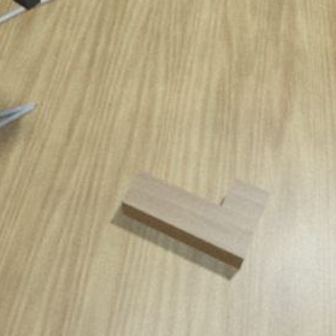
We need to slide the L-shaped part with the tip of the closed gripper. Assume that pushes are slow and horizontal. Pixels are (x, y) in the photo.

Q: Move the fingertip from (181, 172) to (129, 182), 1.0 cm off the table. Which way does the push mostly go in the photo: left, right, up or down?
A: left

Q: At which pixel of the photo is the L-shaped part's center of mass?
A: (200, 215)

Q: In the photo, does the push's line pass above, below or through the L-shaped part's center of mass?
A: Above it

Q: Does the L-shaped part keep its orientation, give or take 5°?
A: No
